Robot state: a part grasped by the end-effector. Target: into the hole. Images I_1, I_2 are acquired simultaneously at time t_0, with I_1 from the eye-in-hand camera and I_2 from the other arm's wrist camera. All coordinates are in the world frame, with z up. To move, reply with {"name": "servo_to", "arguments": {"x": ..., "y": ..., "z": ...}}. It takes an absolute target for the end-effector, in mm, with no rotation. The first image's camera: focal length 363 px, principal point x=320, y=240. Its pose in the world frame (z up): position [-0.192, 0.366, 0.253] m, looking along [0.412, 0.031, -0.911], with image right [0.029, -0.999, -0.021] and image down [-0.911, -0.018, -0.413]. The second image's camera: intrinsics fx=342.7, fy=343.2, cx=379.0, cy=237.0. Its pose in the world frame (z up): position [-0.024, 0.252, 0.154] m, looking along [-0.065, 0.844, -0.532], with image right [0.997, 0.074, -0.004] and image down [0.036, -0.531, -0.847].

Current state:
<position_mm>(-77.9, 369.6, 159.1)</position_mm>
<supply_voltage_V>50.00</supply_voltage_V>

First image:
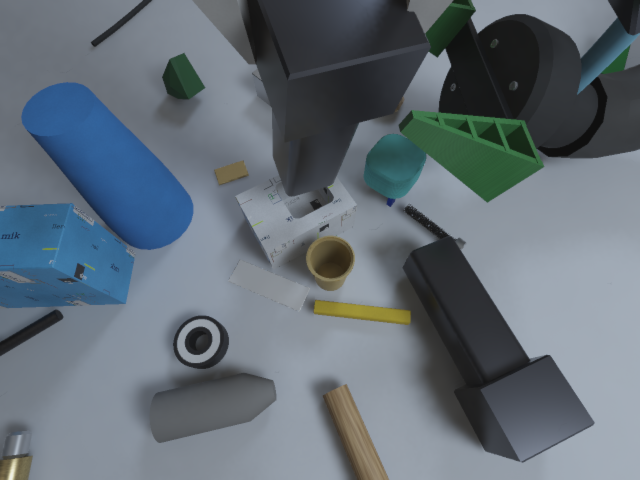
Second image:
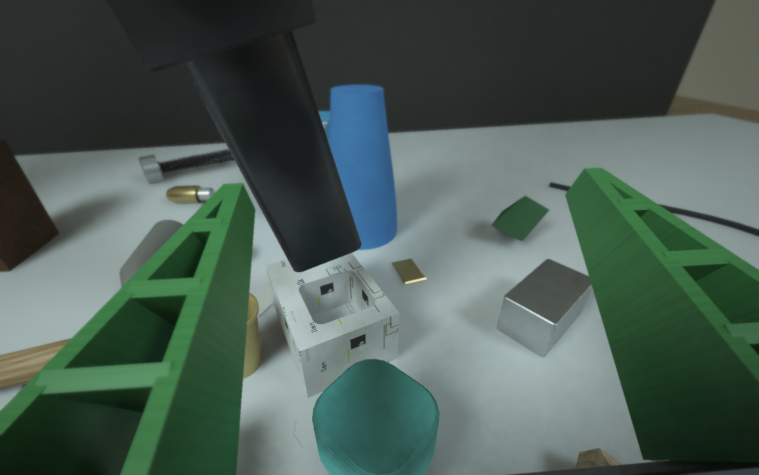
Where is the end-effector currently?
(-77.9, 369.6, 159.1)

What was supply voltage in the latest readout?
50.00 V

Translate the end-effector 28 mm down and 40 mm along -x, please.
{"name": "servo_to", "arguments": {"x": -117.9, "y": 369.6, "z": 131.1}}

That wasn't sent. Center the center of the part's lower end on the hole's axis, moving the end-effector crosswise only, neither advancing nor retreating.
{"name": "servo_to", "arguments": {"x": -74.6, "y": 371.2, "z": 159.1}}
